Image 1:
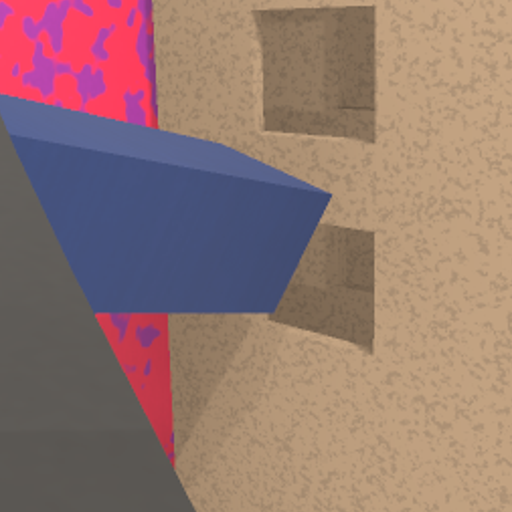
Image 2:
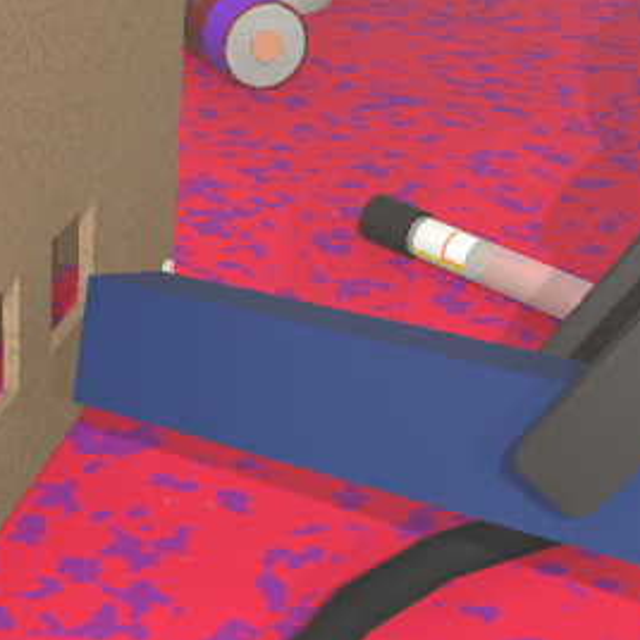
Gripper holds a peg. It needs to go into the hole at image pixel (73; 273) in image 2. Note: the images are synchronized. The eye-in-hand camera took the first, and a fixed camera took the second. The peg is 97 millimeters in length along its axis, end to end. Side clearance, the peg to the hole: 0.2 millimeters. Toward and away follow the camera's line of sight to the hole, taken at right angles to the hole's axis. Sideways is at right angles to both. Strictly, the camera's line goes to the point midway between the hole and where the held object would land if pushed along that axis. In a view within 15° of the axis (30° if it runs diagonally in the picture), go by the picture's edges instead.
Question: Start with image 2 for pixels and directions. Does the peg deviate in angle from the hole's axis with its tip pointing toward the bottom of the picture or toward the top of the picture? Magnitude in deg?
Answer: Up, 3°
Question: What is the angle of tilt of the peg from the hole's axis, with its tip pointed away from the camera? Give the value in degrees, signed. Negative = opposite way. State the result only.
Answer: 19
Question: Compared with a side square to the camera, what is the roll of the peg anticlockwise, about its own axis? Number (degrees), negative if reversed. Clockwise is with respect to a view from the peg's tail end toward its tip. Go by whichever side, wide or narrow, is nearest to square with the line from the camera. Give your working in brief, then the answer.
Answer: Across its tip, its midline runs from [110, 394] to [126, 272]
Square to the camera, that would run from [102, 394] to [134, 273]
So it's rolled about 13° anticlockwise
Final answer: 13
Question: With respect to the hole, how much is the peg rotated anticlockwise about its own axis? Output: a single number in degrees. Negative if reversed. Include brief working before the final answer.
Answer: Across its tip, its midline runs from [110, 394] to [126, 272]
Matched to the hole, that would run from [122, 389] to [114, 276]
So it's rolled about 18° clockwise
Final answer: -18
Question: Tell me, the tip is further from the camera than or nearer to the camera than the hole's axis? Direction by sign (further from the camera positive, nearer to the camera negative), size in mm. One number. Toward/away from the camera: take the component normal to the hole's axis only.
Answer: -7.8
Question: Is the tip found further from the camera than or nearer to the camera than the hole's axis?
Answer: Nearer
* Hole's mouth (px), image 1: [312, 281]
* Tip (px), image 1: [246, 225]
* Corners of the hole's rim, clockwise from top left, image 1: [256, 212], [374, 232], [373, 356], [258, 324]
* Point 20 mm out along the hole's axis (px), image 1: [222, 324]
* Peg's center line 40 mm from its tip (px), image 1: [53, 202]
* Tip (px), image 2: [118, 333]
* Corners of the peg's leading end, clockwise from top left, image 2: [88, 275], [161, 270], [146, 387], [72, 401]
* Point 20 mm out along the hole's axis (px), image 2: [207, 295]
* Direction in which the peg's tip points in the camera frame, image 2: [-0.84, -0.15, 0.53]
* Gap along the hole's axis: 10.4 mm
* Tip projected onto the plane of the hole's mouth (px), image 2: [47, 321]
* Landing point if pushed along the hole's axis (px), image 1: [292, 207]
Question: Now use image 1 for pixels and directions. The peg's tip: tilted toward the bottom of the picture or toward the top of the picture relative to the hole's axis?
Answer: Down
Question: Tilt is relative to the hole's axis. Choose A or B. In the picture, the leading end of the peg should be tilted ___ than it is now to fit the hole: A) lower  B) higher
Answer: B
